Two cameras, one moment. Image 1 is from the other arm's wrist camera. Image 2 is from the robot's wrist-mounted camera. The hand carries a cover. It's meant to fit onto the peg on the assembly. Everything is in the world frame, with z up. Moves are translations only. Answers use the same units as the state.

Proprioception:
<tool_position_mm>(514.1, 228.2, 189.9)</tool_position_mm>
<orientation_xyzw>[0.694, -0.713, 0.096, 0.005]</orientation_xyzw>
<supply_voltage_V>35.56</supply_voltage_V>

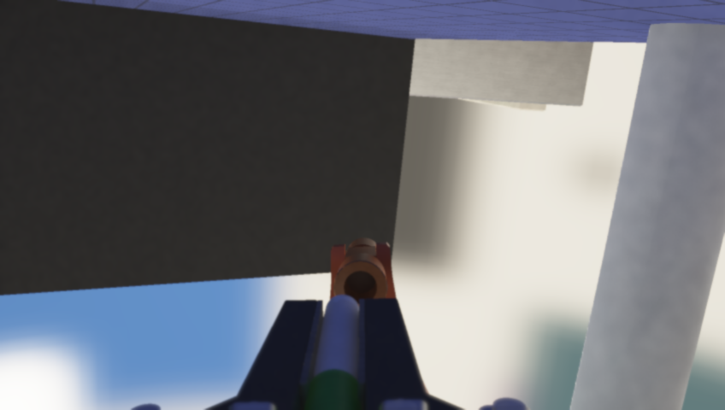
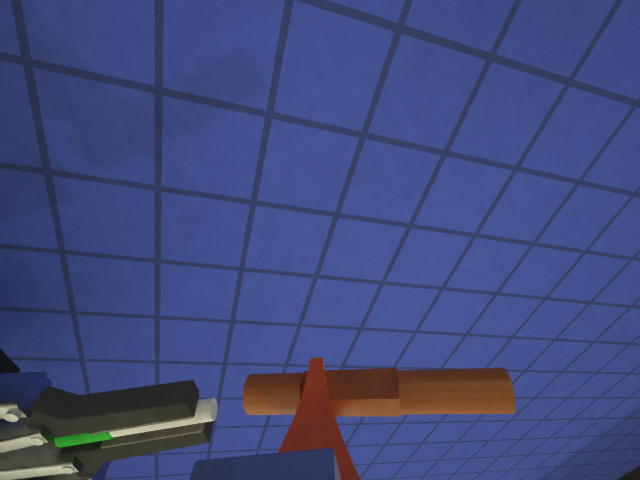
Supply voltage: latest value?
35.56 V

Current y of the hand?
228.2 mm
